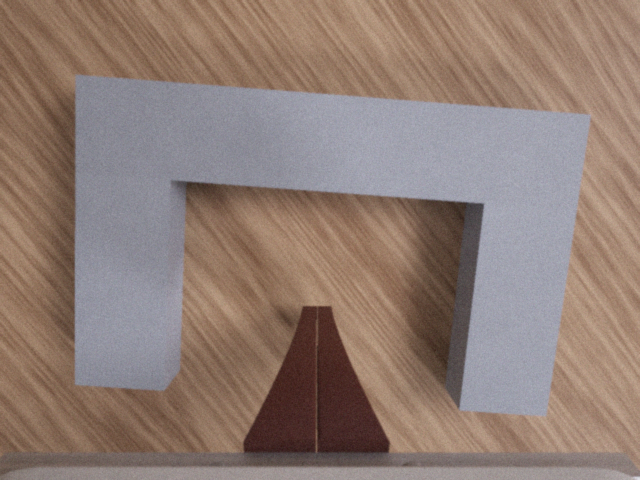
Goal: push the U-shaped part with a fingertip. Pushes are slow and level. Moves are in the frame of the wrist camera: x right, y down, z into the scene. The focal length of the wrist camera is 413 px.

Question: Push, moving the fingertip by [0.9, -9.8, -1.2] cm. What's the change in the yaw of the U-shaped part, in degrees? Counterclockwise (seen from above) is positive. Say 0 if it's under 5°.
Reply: 0

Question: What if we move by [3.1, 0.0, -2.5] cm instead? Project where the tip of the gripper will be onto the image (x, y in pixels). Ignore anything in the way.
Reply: [429, 345]
